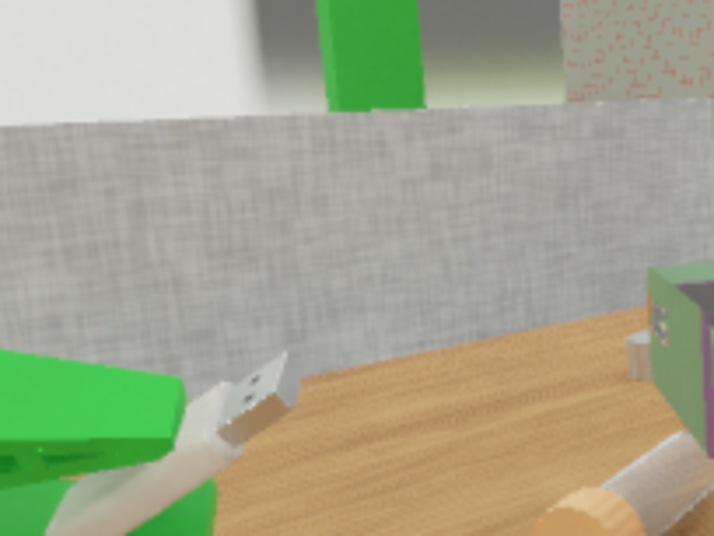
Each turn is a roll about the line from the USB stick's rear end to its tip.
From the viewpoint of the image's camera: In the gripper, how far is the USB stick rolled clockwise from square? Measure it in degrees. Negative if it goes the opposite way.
14
